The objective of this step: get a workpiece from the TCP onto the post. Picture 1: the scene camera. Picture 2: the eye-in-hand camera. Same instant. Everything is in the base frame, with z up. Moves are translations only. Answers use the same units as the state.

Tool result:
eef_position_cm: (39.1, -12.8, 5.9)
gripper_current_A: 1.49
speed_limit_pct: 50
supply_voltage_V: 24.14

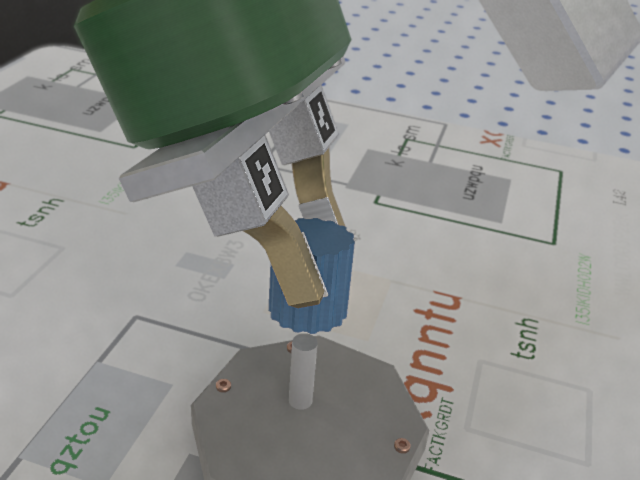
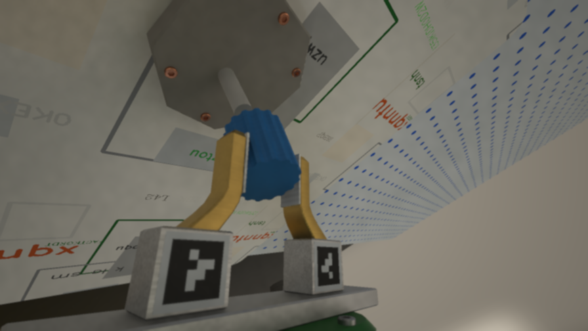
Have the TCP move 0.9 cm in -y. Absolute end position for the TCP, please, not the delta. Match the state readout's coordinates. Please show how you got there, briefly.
Now at (39.1, -12.8, 5.9)
Move by (0.0, -0.9, 0.0)
x: 39.1 + 0.0 = 39.1
y: -12.8 - 0.9 = -13.7
z: 5.9 + 0.0 = 5.9
Answer: (39.1, -13.7, 5.9)
